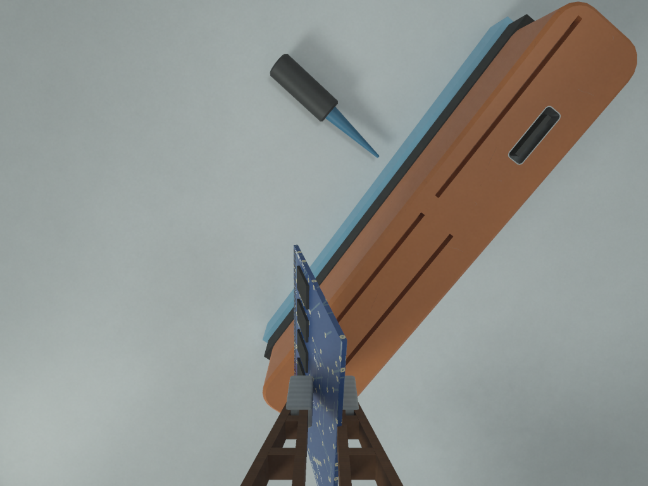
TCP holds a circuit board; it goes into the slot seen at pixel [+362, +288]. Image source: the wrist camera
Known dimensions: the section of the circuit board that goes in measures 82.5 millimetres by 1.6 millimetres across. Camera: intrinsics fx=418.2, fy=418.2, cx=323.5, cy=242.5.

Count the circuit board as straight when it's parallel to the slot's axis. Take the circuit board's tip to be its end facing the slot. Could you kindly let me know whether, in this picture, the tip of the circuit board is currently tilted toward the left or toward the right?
The tip is tilted toward the left.

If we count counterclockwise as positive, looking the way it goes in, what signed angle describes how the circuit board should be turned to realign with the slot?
-36°

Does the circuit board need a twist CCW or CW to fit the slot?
It needs a 36° twist CW.

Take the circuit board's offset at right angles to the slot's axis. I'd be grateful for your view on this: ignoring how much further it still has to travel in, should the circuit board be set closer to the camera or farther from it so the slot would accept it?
closer

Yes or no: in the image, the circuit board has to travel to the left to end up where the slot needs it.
No

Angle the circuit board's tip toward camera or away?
away
